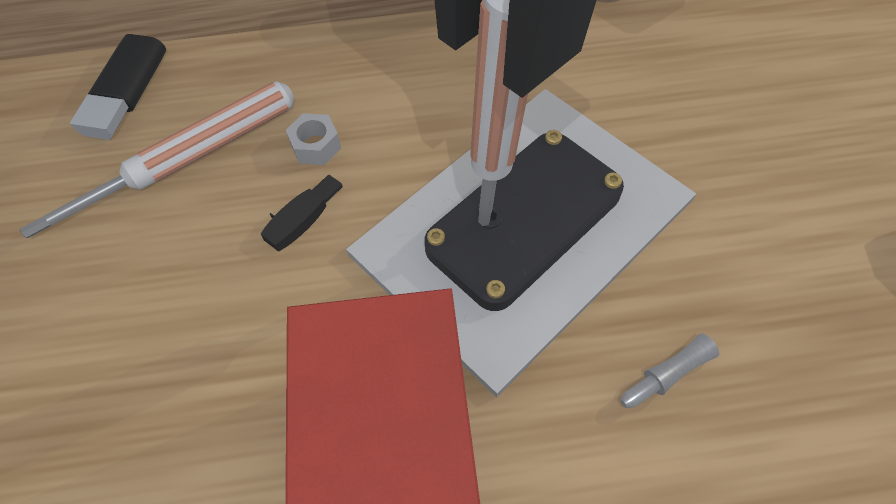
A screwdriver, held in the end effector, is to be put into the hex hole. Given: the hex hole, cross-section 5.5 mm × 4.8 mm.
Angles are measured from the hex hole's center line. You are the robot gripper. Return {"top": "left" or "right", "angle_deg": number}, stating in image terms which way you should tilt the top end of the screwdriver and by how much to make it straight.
{"top": "left", "angle_deg": 2}

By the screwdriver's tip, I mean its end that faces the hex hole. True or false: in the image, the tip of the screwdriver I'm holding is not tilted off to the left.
False

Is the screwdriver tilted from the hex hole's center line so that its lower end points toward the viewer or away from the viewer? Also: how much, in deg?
8 degrees away

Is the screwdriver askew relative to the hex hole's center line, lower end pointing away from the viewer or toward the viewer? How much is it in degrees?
8 degrees away

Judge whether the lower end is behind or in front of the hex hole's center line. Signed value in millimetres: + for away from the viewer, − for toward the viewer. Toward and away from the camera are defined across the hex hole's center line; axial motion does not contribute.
-2.7

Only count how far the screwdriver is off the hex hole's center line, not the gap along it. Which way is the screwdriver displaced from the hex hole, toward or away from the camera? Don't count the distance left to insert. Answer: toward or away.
toward

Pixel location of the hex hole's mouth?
[490, 215]

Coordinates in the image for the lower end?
[484, 220]

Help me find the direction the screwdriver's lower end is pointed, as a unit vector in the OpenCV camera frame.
[0.00, 0.36, 0.93]

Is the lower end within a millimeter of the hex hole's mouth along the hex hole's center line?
Yes

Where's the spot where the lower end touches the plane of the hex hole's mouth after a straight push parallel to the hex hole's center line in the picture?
[484, 221]
